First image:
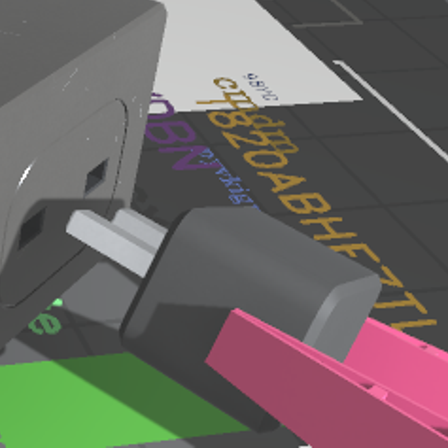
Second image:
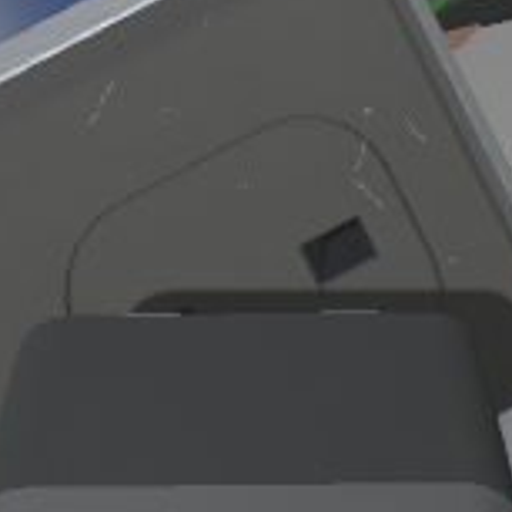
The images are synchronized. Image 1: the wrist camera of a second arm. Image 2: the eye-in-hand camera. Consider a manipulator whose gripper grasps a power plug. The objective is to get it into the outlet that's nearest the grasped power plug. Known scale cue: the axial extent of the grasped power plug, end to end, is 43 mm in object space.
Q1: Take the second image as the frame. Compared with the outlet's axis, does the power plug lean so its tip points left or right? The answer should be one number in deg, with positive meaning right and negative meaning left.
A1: -3
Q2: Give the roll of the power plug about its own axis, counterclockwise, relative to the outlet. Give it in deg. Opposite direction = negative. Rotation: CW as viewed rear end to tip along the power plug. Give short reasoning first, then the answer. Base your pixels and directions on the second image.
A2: Across its tip, its midline runs from [123, 328] to [377, 326]
Matched to the outlet, that would run from [137, 387] to [363, 267]
So it's rolled about 27° clockwise
Answer: -27
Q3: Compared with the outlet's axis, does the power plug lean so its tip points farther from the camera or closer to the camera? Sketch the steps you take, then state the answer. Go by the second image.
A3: Tip at [250, 327]
20 mm back along its center line: [248, 453]
If it were straight, that would be at [241, 435]
The difference has a component of 17.2 px farther from the camera
At about 10.9 px/mm, that's 17.2 / 10.9 = 1.6 mm
Its rear end leans asin(1.6 / 20) = 5° that way, so its tip points closer to the camera
Answer: closer
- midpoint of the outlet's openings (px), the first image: [65, 202]
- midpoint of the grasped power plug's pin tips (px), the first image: [97, 218]
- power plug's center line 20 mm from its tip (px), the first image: [200, 277]
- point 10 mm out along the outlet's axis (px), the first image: [114, 226]
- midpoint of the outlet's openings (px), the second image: [255, 297]
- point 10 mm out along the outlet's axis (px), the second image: [251, 343]
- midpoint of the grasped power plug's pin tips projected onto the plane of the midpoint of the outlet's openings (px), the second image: [253, 297]
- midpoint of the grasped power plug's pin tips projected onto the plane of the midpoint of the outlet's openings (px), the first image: [64, 202]
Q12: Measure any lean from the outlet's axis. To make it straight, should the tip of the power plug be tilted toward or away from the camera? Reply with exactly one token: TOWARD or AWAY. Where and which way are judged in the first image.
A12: AWAY
